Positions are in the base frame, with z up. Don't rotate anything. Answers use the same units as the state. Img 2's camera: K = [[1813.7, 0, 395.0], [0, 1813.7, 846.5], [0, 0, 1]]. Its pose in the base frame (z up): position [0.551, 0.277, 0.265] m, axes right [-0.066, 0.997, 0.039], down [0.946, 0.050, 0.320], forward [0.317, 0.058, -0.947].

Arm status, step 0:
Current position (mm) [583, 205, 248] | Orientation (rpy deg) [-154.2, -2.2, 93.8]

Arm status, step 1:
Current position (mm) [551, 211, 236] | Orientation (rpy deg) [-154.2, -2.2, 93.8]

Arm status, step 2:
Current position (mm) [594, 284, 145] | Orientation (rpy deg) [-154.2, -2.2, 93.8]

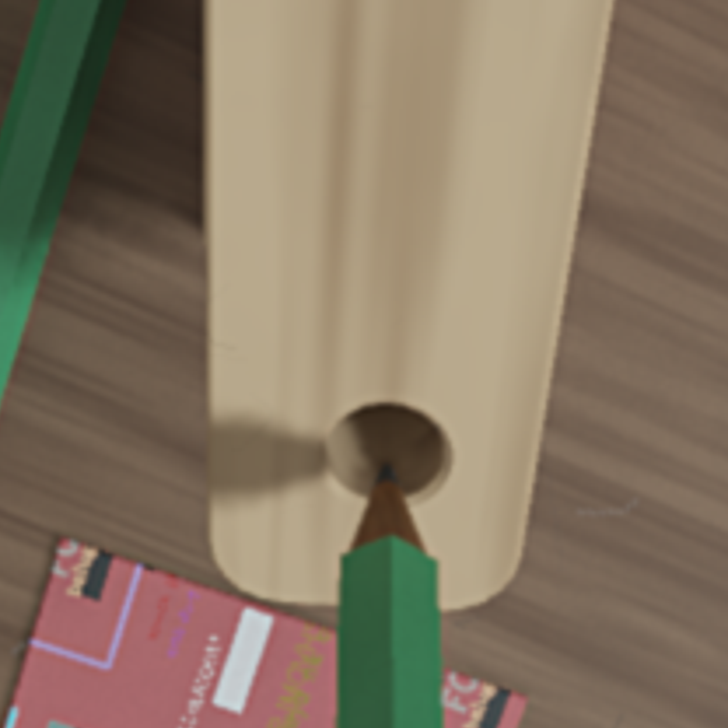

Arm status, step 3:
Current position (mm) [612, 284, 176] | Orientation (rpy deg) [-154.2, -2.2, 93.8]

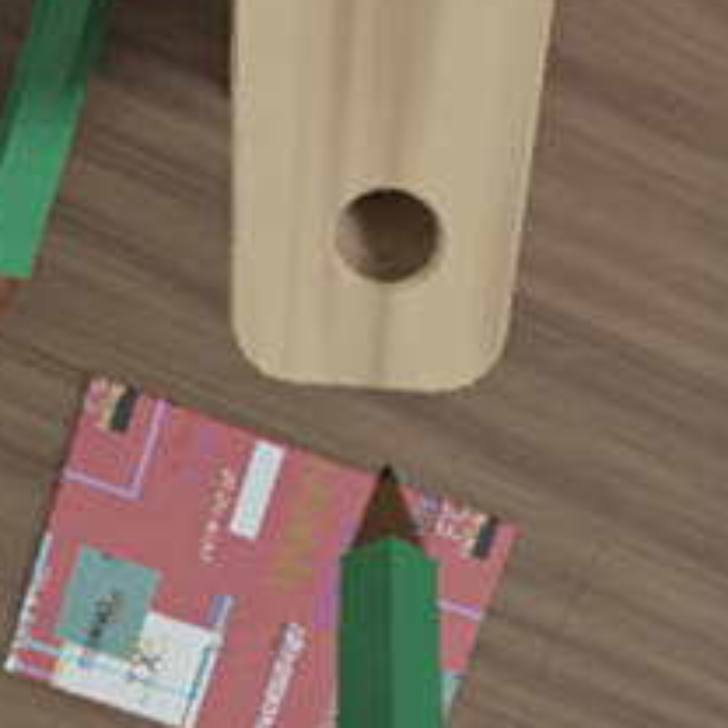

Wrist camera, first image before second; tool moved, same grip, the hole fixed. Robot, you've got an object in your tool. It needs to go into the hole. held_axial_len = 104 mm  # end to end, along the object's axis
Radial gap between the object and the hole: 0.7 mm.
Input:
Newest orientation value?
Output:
[-154.2, -2.2, 93.8]
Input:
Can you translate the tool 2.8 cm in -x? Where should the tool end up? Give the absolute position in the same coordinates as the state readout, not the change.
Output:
[584, 284, 176]
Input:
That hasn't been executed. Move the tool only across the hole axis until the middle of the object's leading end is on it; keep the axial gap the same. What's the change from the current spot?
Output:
[0, 0, 0]
